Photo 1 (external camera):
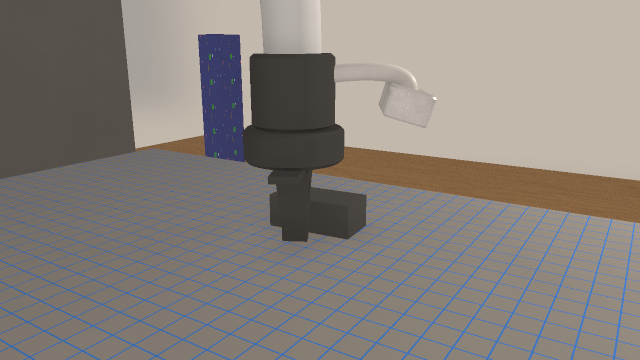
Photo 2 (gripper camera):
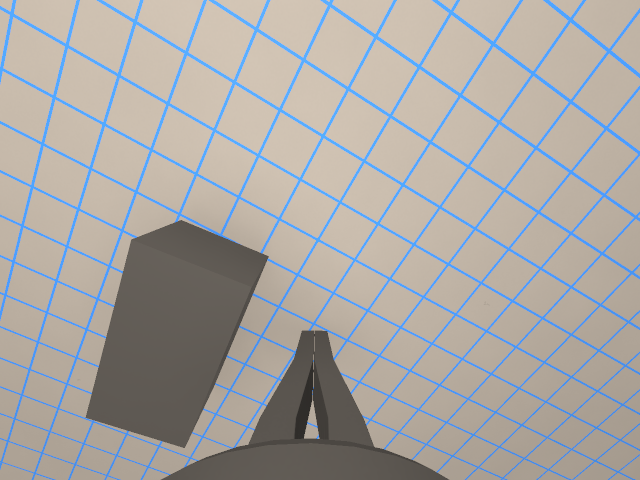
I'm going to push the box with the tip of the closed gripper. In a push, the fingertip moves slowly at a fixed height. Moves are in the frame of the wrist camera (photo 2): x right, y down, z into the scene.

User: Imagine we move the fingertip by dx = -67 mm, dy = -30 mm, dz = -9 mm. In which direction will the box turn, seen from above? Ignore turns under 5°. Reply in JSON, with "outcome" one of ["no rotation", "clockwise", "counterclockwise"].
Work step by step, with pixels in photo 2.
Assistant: The push goes from (314, 349) to (160, 288).
In photo 2, it goes mostly left.
The center of mass is at (182, 331). Projected to the push's height, it's at (191, 321).
The push's line passes above the center of mass.
Pushing left, above the center of mass, turns it counterclockwise.
Answer: {"outcome": "counterclockwise"}

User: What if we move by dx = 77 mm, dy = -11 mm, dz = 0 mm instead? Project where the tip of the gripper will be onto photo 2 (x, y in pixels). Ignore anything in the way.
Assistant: (476, 326)
